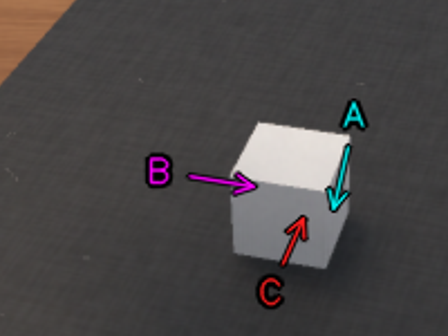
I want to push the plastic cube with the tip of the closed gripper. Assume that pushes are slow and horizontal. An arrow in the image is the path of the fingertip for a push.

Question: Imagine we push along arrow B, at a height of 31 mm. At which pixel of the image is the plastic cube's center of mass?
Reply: [291, 194]

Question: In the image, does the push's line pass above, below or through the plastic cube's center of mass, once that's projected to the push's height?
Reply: Below it

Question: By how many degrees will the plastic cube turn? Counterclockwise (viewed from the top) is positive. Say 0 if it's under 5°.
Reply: 8
